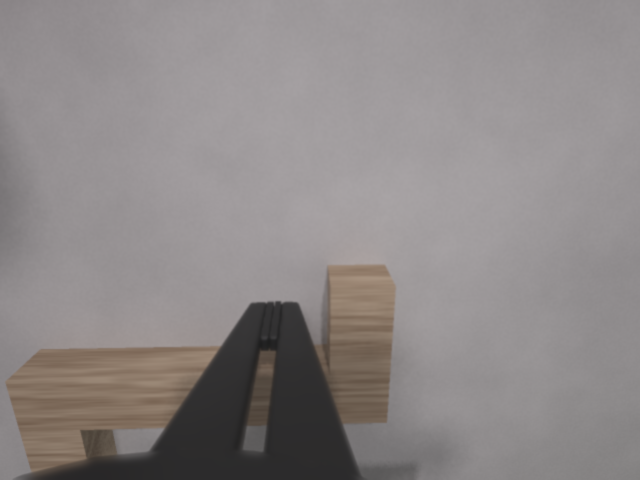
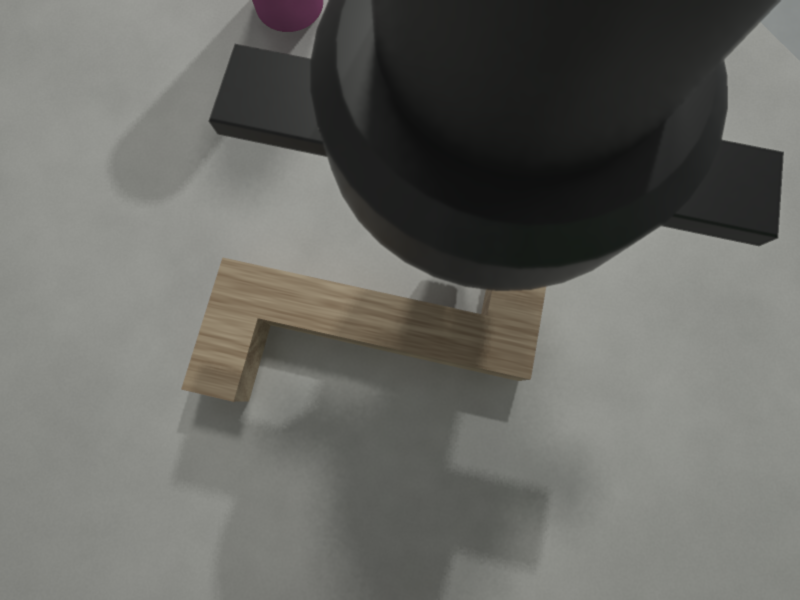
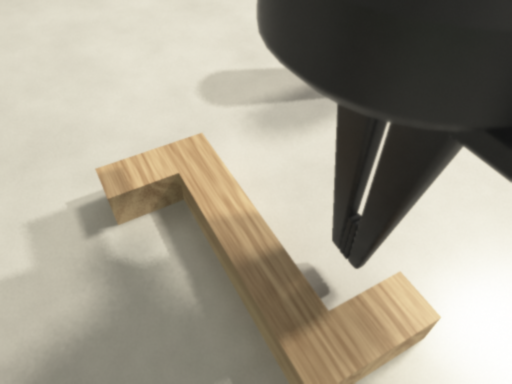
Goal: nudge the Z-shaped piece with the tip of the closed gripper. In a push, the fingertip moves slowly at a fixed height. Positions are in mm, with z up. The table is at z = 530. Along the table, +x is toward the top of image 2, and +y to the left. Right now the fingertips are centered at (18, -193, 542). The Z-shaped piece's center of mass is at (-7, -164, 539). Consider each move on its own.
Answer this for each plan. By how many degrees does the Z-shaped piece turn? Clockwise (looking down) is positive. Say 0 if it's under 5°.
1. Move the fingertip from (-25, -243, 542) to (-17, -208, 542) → 0
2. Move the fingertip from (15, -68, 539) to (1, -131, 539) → 0
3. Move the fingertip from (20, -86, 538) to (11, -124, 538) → 0
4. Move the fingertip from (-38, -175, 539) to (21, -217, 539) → -33
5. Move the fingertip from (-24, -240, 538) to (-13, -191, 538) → 0
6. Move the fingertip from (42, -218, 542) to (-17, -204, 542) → 25
